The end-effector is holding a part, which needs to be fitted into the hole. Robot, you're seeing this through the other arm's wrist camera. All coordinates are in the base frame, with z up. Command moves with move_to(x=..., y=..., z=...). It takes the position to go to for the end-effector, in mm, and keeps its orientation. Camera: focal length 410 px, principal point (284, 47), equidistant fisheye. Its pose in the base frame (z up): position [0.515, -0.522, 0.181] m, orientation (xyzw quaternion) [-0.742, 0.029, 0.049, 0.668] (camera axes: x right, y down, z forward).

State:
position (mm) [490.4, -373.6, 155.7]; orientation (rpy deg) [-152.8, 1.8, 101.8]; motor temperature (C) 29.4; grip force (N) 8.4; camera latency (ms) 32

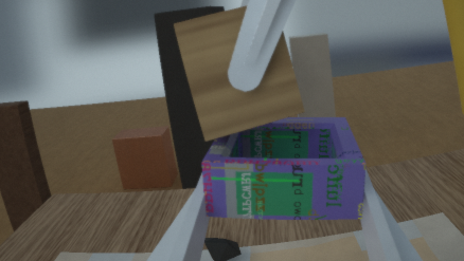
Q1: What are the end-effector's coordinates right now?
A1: [490.4, -373.6, 155.7]
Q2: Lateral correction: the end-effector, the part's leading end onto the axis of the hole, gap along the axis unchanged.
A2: move_to(x=503.5, y=-373.0, z=154.2)
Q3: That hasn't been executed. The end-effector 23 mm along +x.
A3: move_to(x=513.4, y=-373.6, z=155.7)
